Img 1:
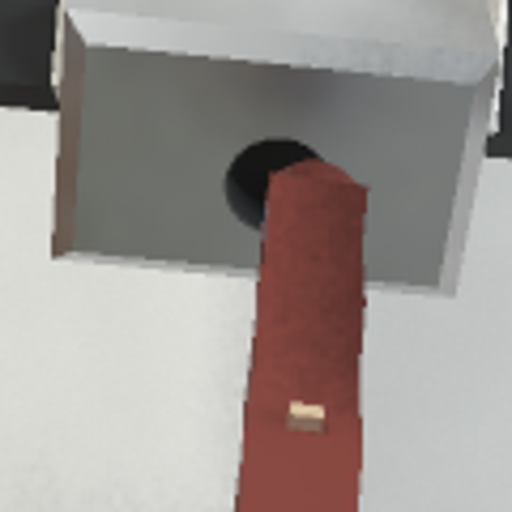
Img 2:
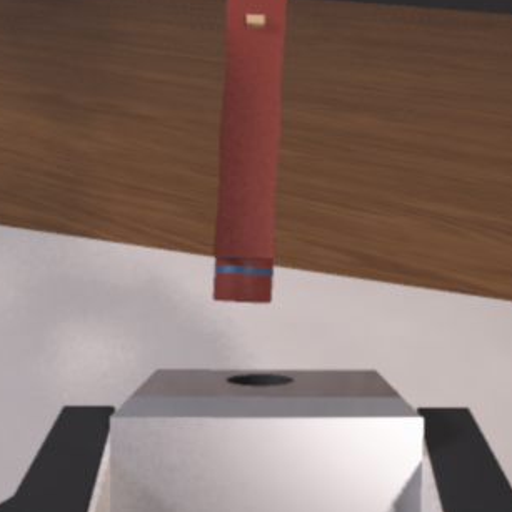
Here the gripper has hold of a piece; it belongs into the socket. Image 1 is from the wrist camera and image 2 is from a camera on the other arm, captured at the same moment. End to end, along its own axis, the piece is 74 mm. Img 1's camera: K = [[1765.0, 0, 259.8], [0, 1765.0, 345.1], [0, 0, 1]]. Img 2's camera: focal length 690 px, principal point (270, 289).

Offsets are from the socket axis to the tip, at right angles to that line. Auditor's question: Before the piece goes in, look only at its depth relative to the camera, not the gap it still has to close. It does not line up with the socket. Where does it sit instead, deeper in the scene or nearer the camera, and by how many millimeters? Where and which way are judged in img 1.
Nearer the camera, 4.2 mm
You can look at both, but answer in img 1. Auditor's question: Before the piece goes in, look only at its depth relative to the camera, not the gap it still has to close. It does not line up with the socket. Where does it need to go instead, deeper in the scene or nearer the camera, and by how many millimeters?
Deeper in the scene, 4.2 mm
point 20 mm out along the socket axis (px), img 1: (279, 305)
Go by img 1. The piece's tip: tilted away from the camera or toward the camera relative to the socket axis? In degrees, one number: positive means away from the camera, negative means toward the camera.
-5
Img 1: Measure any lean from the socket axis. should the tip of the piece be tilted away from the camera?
yes
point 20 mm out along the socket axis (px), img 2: (260, 231)
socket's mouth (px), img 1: (277, 187)
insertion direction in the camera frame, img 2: [-0.01, 1.00, 0.05]
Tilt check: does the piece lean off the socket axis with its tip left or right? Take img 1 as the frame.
right
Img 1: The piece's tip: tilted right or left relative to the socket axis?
right
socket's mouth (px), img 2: (259, 379)
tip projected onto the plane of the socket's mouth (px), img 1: (310, 141)
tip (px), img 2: (242, 301)
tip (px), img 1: (313, 199)
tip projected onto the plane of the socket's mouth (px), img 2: (241, 386)
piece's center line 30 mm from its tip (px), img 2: (254, 70)
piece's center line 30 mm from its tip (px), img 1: (297, 444)
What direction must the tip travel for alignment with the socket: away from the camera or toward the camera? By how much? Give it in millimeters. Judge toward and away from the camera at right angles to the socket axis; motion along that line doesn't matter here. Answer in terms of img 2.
away, 4.5 mm
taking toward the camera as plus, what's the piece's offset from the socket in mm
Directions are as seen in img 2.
+4.5 mm
